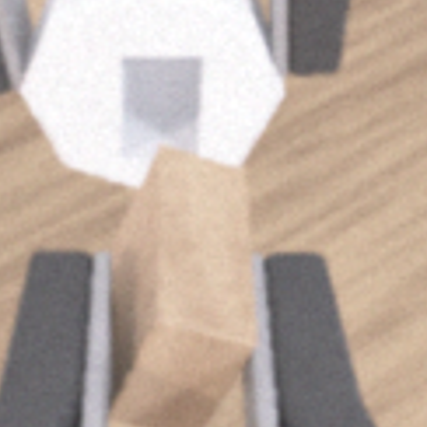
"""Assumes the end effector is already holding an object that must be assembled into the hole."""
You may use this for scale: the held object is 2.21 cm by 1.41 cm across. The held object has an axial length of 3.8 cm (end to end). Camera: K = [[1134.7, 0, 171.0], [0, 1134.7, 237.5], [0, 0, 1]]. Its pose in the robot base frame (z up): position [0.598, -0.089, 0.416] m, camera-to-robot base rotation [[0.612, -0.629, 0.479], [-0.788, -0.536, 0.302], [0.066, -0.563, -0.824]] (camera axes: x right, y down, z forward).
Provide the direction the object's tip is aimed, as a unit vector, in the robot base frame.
[0.78, 0.58, -0.23]
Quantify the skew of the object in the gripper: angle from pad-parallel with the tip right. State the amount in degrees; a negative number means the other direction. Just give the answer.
0
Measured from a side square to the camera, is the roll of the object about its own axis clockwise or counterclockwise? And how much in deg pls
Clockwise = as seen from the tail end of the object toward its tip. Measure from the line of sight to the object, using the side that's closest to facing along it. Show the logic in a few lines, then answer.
Across its tip, its midline runs from [135, 193] to [217, 216]
Square to the camera, that would run from [133, 205] to [220, 204]
So it's rolled about 21° clockwise
=> 21° clockwise
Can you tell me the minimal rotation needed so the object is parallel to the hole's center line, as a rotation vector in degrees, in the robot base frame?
[0, 0, 0]
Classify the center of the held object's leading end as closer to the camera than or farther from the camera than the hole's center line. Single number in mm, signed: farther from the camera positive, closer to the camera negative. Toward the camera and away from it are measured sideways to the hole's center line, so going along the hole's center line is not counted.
0.1
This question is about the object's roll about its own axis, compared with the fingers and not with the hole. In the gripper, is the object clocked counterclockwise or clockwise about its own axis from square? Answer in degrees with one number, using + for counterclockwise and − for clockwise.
-20
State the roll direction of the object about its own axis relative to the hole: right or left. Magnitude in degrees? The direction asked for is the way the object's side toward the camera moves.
20° right
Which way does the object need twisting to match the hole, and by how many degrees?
Counterclockwise, 20°
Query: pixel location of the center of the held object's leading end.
[177, 205]
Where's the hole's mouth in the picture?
[160, 110]
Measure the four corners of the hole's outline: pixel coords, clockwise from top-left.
[118, 55], [204, 56], [200, 161], [119, 160]
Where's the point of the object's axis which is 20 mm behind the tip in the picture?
[177, 292]
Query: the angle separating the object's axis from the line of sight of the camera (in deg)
40
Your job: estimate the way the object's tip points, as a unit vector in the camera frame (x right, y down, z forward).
[0.00, -0.67, 0.74]
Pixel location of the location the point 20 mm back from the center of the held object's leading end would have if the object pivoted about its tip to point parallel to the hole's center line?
[177, 292]
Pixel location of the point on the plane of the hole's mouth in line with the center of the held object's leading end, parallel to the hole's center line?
[176, 110]
